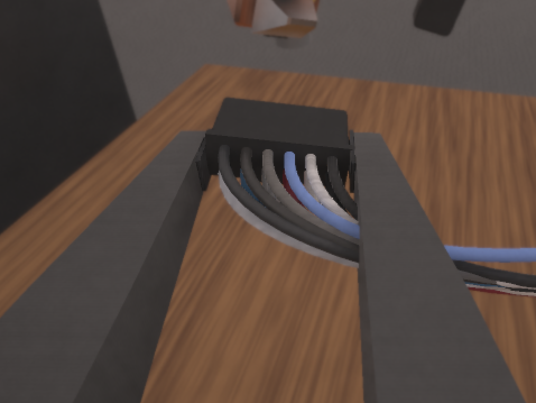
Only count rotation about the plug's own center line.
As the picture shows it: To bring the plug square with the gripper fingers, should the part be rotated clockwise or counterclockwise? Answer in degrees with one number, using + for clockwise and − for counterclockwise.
-6.9

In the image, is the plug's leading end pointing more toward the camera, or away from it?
Away

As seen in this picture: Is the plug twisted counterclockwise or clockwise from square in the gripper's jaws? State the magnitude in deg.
Clockwise, 6.9°

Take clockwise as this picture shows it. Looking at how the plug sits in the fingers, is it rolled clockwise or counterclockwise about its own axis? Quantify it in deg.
Clockwise, 6.9°

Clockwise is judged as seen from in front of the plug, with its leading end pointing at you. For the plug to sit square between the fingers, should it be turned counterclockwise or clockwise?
Clockwise
